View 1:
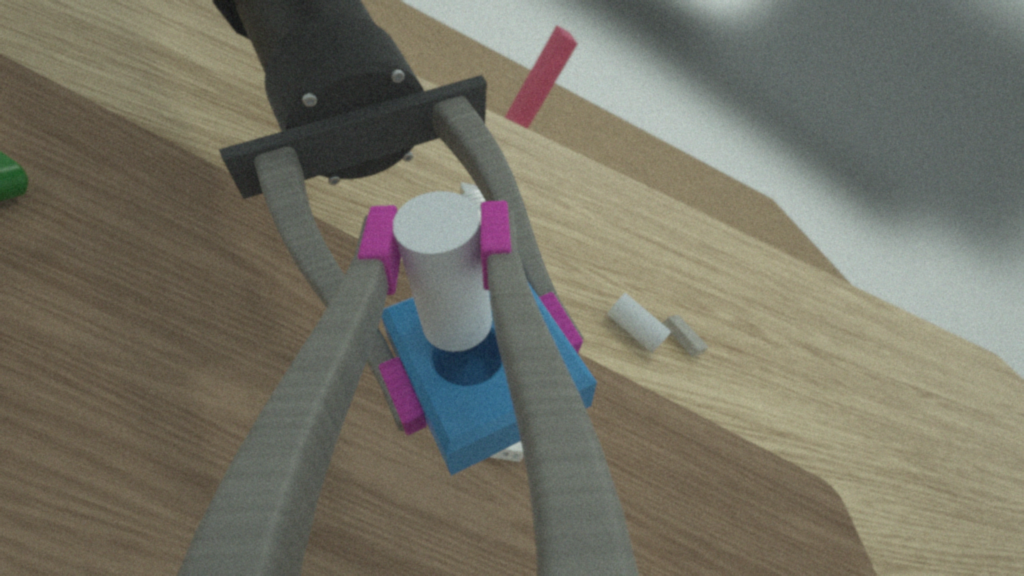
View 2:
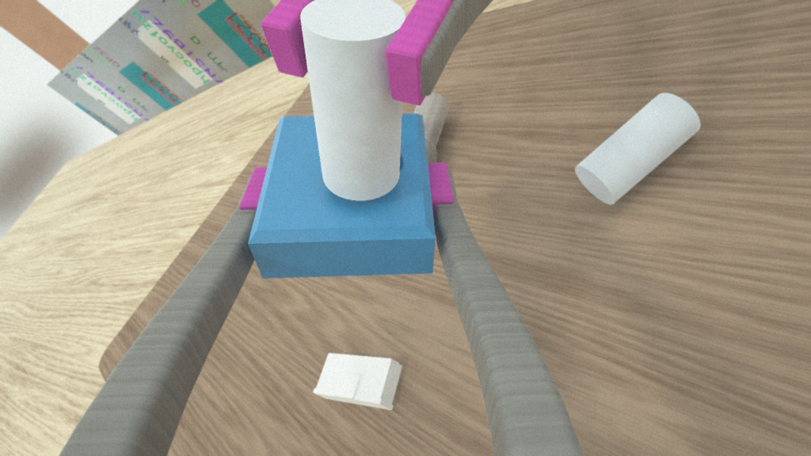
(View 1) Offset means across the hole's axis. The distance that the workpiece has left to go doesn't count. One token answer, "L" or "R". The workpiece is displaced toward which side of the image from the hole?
L
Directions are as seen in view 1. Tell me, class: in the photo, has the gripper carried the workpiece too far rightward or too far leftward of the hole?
It has carried it too far leftward.
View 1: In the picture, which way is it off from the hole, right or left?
left
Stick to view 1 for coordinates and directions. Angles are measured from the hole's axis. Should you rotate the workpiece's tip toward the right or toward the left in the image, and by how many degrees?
Toward the left, 2°
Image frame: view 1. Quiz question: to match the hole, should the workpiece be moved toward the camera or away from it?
Toward it
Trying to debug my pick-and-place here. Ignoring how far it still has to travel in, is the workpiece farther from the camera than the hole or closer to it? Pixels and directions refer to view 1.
Farther
